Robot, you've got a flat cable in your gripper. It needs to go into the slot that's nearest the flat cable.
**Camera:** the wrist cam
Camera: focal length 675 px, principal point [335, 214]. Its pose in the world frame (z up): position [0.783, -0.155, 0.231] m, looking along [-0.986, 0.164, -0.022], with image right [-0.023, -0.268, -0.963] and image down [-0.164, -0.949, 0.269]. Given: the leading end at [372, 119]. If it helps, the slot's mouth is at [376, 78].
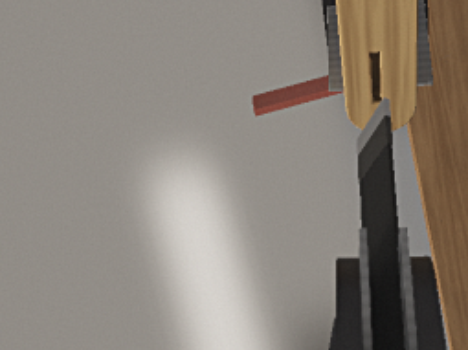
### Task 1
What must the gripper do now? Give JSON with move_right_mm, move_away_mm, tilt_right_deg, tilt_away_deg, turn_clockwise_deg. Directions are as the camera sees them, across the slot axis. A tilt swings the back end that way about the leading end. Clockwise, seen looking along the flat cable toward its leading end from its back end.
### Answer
{"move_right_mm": 1.1, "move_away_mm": -0.4, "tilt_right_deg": 0, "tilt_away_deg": -2, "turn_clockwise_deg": -27}
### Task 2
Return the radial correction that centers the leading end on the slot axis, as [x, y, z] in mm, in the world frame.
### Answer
[0.4, 0.0, -1.1]
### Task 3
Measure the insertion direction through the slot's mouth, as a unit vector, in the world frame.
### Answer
[-0.50, 0.84, -0.21]
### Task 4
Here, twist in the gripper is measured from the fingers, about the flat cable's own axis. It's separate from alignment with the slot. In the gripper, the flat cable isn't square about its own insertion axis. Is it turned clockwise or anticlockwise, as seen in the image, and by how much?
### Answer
clockwise, 24°
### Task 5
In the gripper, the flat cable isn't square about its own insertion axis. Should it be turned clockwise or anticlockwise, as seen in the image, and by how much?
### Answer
anticlockwise, 24°
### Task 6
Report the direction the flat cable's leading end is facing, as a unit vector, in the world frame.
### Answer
[-0.46, 0.86, -0.22]
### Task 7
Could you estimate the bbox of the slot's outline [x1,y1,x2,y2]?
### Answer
[370, 52, 381, 102]
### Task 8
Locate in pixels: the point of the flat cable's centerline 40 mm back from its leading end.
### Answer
[385, 336]
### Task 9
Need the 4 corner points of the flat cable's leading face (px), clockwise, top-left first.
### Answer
[383, 97], [389, 99], [362, 140], [356, 139]
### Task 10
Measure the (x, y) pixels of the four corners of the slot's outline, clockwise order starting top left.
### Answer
[370, 53], [379, 52], [381, 102], [373, 102]
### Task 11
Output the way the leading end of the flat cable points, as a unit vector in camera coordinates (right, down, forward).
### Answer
[-0.01, -0.80, 0.60]
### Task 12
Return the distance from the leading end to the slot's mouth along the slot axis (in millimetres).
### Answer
10.2 mm
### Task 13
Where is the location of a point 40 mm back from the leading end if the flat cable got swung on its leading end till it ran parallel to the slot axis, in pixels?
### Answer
[385, 329]
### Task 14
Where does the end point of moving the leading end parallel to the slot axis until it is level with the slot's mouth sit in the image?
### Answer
[370, 80]
